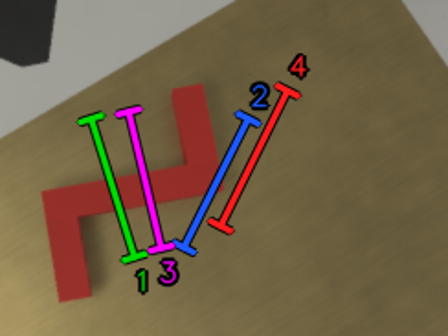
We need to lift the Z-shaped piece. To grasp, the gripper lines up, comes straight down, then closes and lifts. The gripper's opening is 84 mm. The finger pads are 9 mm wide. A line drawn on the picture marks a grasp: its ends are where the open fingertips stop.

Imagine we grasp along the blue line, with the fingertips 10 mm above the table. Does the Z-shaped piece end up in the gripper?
No
